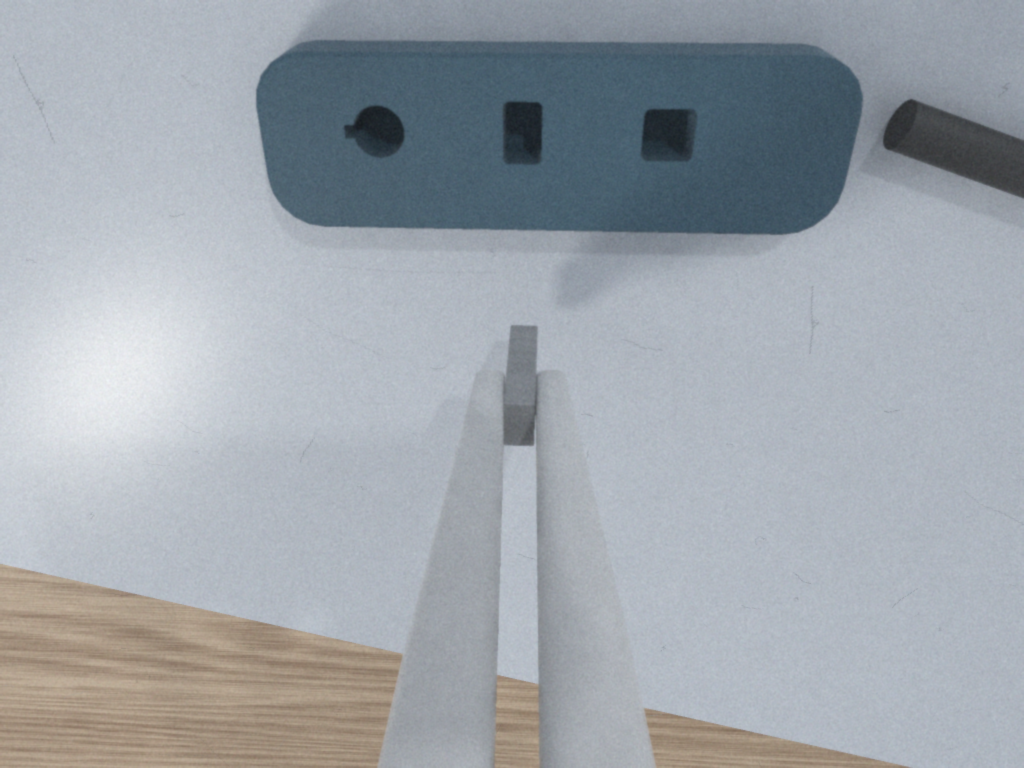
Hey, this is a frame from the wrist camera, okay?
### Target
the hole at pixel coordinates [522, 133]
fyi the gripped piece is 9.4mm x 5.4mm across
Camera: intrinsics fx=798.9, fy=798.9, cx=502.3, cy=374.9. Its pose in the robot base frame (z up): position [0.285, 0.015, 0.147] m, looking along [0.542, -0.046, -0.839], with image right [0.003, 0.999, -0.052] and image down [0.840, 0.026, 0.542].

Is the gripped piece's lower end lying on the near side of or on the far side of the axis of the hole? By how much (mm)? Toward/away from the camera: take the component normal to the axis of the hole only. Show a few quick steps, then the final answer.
Leading end at [523, 345], hole at [522, 133]
Gap along the axis ≈ 0.3 mm
Pushed straight in, it lands at [523, 344]
Its miss has a component of 208.5 px to the far side
Scale that way ≈ 5.02 px/mm
Offset = 208.5 / 5.02 = 41.5 mm
Answer: Far side, 41.5 mm

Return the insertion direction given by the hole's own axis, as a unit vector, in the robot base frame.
[0.00, 0.00, -1.00]

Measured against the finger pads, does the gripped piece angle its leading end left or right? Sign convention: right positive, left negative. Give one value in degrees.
2

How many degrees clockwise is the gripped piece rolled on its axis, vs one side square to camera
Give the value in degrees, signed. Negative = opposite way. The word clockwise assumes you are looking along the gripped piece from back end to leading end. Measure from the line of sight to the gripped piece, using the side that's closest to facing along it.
-2

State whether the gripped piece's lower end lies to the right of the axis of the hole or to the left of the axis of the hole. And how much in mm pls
Right, 3.2 mm

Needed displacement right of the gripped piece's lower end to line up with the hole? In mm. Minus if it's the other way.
-3.2

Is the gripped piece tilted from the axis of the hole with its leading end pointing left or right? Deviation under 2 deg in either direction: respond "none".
none

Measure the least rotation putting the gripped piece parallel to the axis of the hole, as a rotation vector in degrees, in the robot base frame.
[0, -2, 0]

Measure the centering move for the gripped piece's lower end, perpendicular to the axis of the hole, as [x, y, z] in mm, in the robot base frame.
[-41.7, -0.7, 0.0]

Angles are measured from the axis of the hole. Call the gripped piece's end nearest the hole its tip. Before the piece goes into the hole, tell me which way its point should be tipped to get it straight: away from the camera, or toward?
Away

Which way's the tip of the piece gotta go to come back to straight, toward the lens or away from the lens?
Away

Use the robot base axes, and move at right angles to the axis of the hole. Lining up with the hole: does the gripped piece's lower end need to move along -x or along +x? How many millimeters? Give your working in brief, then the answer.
Move right ≈ -3.2 mm, along [0.06, 1.00, 0.00]
Move to the far side ≈ -41.6 mm, along [1.00, -0.06, 0.00]
x: -3.2 × 0.06 + -41.6 × 1.0 = -41.8 mm
Answer: -x, 41.8 mm

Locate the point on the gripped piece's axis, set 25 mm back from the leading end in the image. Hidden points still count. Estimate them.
[519, 422]
